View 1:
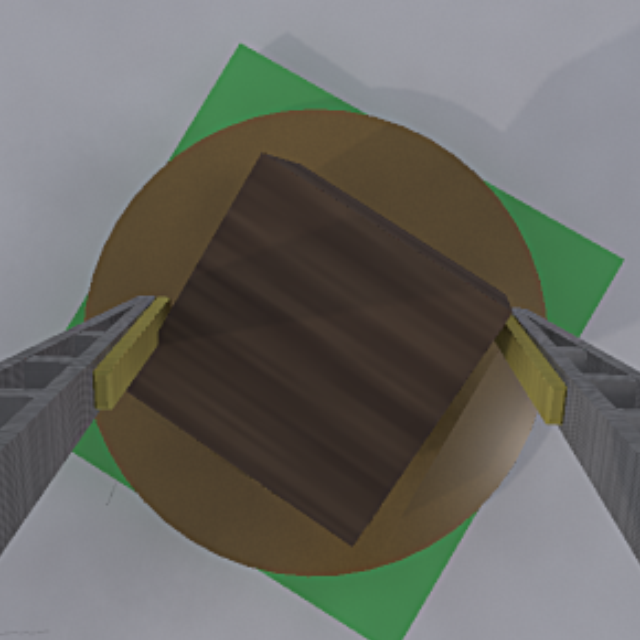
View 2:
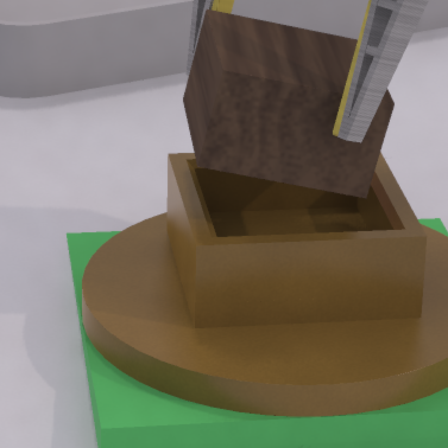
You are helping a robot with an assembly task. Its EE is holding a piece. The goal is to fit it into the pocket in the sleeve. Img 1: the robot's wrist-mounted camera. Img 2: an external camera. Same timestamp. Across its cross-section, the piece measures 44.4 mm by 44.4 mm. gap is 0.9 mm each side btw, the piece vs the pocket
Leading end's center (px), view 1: (338, 328)
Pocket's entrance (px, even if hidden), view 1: (326, 355)
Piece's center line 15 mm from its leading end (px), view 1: (322, 341)
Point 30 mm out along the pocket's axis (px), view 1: (314, 355)
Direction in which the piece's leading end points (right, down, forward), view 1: [0.19, -0.11, 0.98]
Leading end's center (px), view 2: (271, 147)
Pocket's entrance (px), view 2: (292, 193)
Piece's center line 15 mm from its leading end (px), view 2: (286, 95)
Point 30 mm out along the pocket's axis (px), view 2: (296, 87)
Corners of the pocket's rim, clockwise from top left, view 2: (194, 161), (359, 156), (396, 226), (218, 233)
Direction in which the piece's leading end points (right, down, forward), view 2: [-0.24, 0.89, 0.38]
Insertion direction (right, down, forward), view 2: [-0.02, 0.91, 0.40]
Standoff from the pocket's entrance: 13.3 mm
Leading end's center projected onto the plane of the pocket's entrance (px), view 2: (270, 193)
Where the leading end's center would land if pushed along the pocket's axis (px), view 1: (341, 331)

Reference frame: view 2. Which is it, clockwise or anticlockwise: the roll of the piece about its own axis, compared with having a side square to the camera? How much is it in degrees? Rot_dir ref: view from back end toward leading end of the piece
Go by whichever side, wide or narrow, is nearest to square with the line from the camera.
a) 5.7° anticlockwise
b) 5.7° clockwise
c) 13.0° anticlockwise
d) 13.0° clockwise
c

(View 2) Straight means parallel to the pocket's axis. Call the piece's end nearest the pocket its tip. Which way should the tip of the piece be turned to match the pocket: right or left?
Right

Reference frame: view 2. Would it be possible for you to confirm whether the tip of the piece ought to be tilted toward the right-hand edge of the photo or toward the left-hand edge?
It ought to be tilted toward the right-hand edge.

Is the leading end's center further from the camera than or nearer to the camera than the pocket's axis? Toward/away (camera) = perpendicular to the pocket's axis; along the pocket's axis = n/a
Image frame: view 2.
Nearer

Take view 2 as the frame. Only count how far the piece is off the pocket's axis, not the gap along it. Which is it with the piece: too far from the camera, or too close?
Too close to the camera, 1.0 mm.

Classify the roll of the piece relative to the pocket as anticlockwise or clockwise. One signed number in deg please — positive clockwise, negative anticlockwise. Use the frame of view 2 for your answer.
2.5

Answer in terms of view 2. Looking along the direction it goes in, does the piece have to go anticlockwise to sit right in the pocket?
Yes

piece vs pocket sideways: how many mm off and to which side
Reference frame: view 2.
5.8 mm, left

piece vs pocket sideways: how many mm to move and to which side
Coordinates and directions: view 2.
5.8 mm, right

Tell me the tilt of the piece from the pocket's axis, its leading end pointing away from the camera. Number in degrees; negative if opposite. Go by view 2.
-1.2

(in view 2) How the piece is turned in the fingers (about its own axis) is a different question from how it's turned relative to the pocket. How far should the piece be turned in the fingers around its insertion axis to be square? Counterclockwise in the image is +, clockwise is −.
30.1°

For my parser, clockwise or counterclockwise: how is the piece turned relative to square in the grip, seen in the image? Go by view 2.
clockwise

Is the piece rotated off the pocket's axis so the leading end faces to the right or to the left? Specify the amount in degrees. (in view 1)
7.4° right

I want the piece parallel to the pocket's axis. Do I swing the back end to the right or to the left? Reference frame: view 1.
Right

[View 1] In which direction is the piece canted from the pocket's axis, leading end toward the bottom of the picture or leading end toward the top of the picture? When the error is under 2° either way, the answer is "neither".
Up

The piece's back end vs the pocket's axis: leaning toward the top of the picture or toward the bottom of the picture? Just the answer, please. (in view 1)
Down

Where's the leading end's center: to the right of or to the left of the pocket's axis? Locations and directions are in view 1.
Right

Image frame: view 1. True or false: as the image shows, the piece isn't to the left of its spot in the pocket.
True
